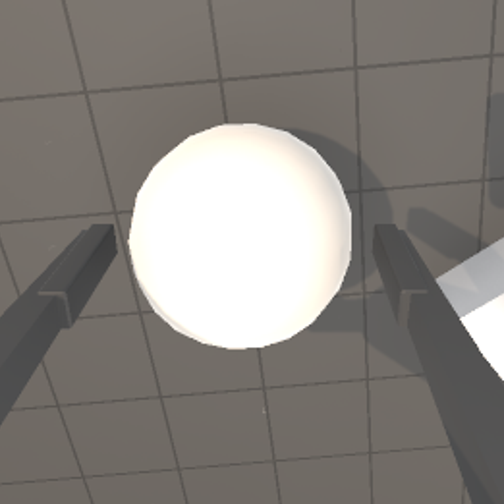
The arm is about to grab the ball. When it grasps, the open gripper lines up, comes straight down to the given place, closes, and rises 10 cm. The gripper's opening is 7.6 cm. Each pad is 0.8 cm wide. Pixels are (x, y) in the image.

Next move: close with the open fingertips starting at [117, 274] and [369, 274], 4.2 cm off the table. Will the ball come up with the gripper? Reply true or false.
true
